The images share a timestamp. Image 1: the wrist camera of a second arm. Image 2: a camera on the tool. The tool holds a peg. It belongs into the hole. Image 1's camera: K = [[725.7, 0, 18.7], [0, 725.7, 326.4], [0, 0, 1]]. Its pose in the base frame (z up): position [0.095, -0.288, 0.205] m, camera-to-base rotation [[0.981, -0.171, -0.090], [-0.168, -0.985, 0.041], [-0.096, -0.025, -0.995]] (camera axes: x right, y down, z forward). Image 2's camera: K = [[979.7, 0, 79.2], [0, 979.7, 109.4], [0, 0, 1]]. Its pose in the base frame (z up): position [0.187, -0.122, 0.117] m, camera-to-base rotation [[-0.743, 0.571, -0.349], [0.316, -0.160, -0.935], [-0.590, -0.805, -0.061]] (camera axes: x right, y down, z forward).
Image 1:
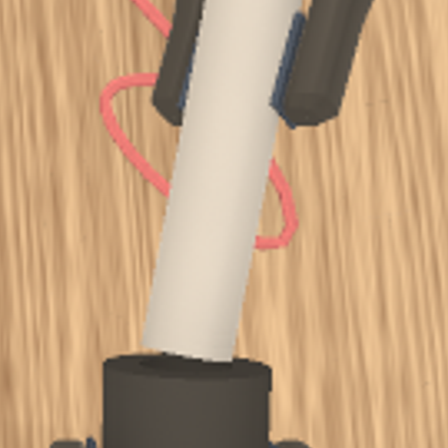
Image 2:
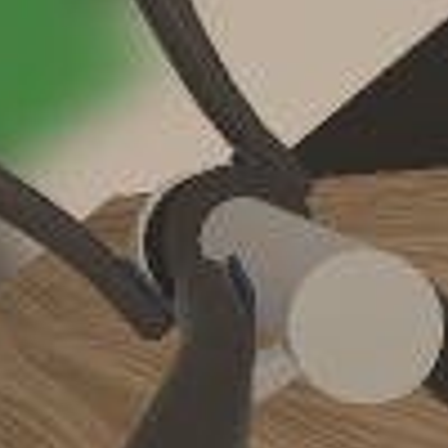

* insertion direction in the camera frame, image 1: [0.00, 0.99, 0.11]
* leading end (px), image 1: (185, 352)
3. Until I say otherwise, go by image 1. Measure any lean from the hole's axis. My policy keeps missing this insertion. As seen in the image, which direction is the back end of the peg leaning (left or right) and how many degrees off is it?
Right, 9.0 degrees
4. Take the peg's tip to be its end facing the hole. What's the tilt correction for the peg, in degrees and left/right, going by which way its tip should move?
9.0° right
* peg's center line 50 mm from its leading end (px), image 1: (236, 84)
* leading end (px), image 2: (243, 241)
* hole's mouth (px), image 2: (240, 241)
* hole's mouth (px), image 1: (185, 364)
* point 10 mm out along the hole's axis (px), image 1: (186, 311)
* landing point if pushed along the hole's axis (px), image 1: (185, 364)
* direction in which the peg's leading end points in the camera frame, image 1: [-0.17, 0.98, 0.07]
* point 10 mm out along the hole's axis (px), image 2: (254, 240)
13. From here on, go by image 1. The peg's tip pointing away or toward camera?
toward
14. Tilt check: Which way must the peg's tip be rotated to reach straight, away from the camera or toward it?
The tip must be rotated 4.2° away from the camera.
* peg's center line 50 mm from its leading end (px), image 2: (300, 280)
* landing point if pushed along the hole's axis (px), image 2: (240, 241)
